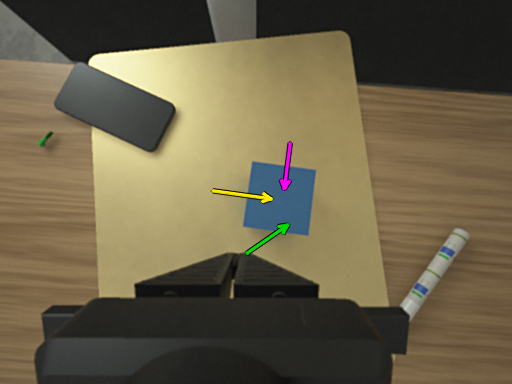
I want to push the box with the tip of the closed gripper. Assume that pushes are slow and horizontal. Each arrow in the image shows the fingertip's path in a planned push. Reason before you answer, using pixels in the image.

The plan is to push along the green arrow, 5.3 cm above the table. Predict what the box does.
Center of mass: [276, 200]
Path: [247, 253] to [287, 225]
Looking along the push, its line passes 2.7 cm right of the center of mass.
Pushing on the right turns it counterclockwise.
Answer: It slides, and turns counterclockwise by about 15° (seen from above).
